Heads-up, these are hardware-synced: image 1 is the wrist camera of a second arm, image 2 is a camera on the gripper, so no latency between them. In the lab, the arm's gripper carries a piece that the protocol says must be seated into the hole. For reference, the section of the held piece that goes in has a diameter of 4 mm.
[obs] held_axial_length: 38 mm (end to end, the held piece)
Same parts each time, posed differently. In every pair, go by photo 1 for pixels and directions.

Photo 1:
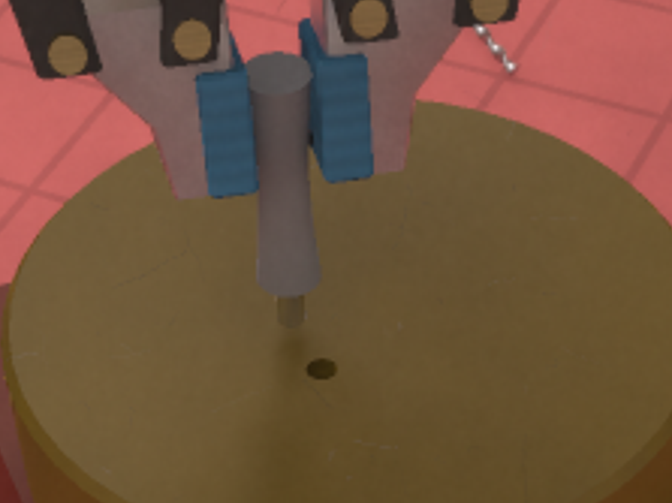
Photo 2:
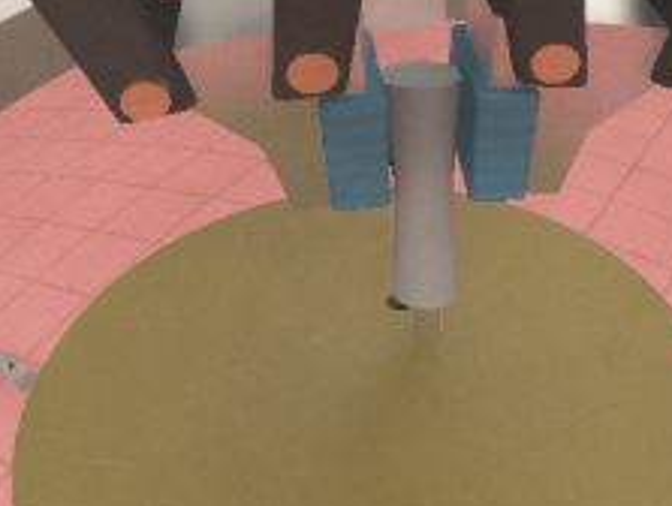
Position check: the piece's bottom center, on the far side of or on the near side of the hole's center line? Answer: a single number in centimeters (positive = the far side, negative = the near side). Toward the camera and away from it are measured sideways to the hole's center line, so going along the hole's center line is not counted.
0.9
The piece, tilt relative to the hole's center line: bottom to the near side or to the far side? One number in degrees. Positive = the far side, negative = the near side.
0
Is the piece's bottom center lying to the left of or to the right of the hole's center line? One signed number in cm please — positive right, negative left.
-0.4
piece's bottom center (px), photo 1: [291, 319]

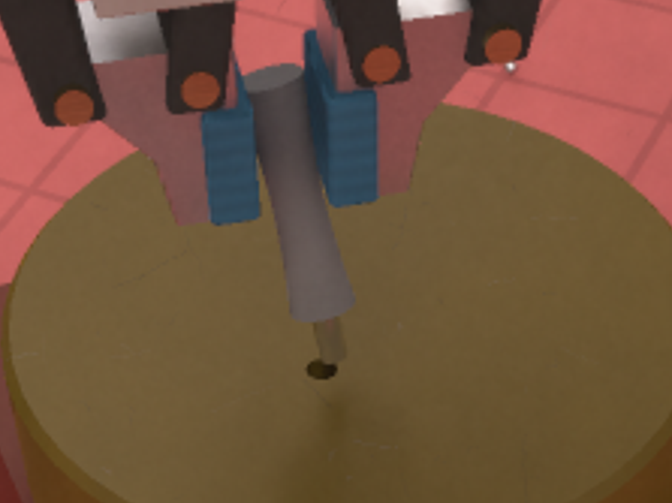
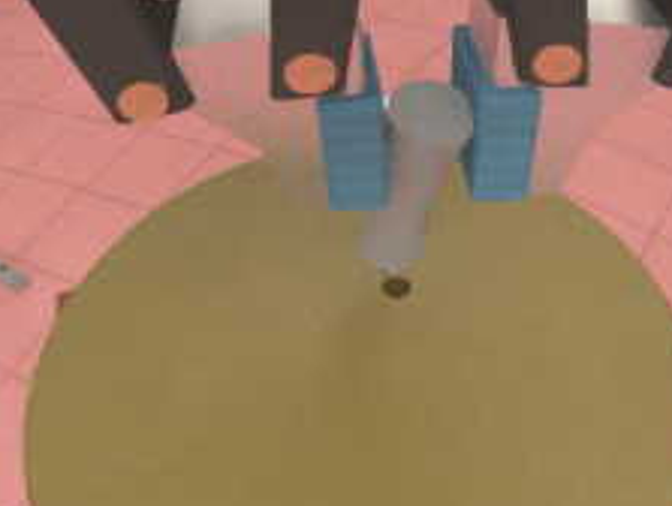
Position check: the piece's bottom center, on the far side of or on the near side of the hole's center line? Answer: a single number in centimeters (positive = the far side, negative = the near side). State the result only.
-0.2
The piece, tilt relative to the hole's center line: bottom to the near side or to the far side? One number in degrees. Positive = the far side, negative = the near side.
-16
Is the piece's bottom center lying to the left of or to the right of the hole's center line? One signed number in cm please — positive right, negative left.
0.2
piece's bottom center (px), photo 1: [334, 357]

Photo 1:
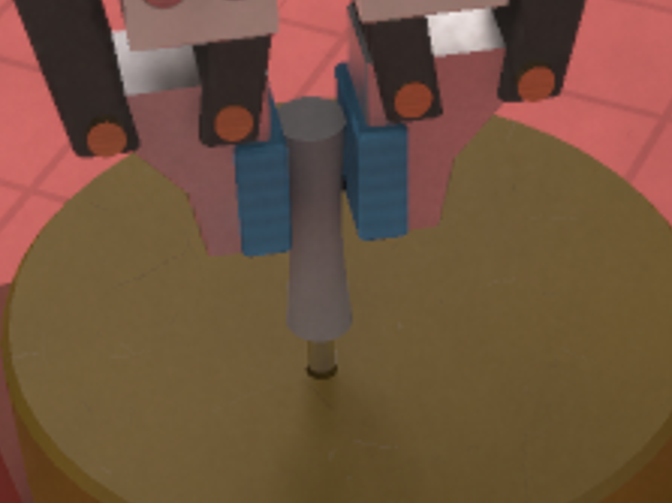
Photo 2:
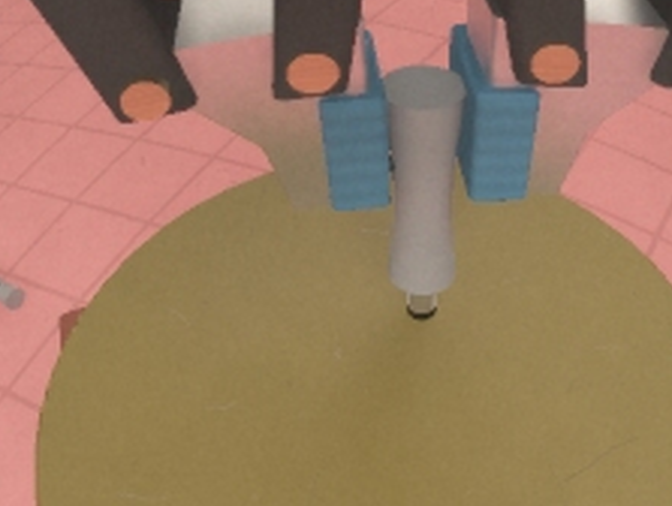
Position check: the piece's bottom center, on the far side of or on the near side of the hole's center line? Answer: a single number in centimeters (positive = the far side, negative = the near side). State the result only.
0.0
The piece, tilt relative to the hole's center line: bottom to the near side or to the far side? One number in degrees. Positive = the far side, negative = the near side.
0
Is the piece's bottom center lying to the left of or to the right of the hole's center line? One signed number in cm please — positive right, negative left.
0.0
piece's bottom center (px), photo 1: [321, 363]

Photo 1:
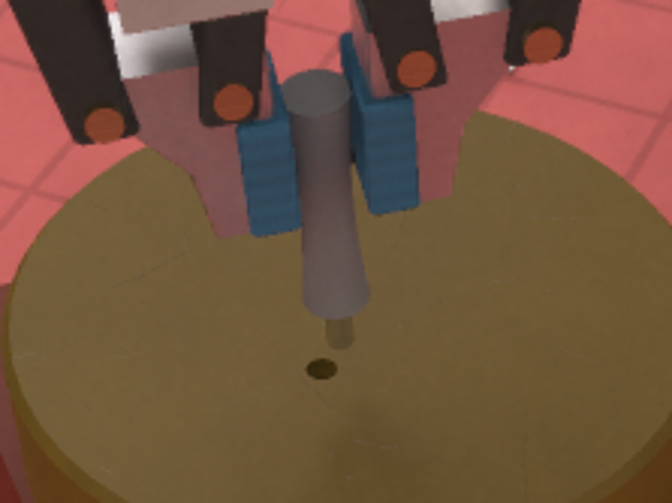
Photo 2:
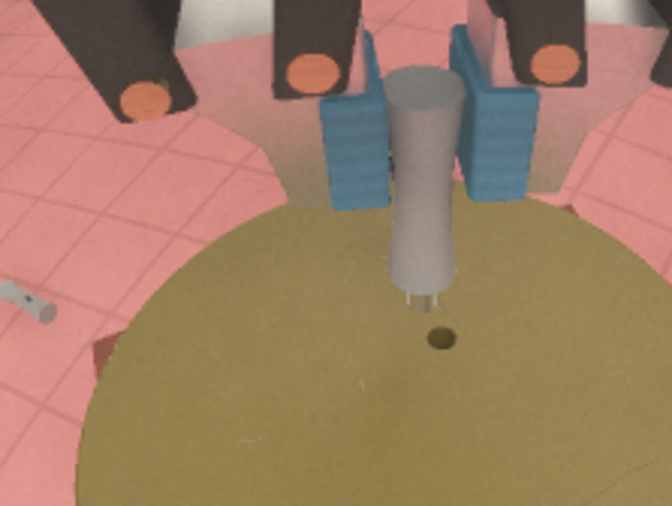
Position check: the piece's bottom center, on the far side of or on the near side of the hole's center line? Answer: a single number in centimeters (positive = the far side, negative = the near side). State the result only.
-0.2
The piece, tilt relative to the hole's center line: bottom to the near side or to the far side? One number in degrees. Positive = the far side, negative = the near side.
1
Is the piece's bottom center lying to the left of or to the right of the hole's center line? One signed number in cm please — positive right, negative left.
0.3
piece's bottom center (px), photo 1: [340, 340]

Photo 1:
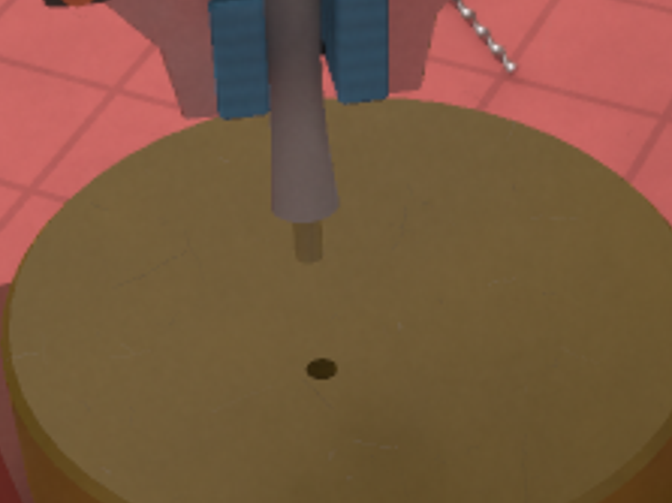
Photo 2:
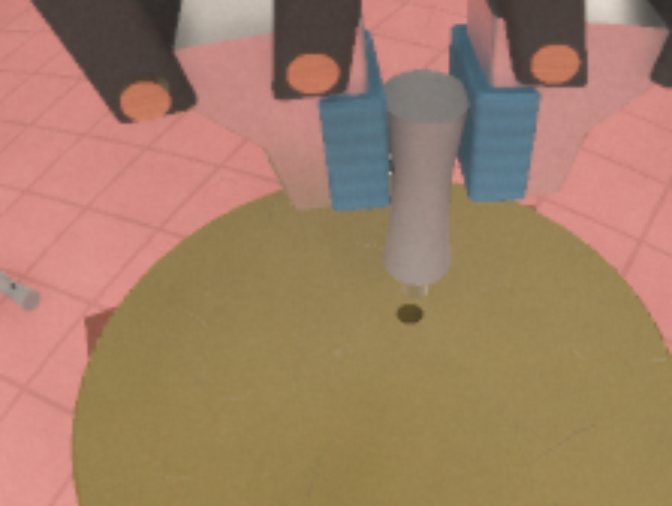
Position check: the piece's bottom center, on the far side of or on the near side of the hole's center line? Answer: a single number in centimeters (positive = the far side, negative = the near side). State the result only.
0.6
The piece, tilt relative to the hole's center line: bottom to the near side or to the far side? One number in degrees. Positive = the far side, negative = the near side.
-7
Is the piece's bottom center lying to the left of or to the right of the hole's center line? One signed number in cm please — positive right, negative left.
-0.1
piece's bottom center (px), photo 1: [309, 255]
